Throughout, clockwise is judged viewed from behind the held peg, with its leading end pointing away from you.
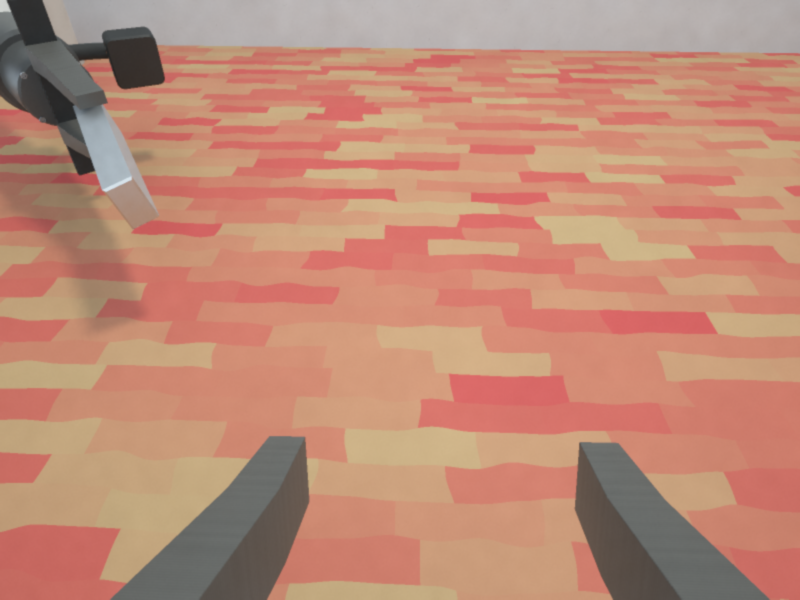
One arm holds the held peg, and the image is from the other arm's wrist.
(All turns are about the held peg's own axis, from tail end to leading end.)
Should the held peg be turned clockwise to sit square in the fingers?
no
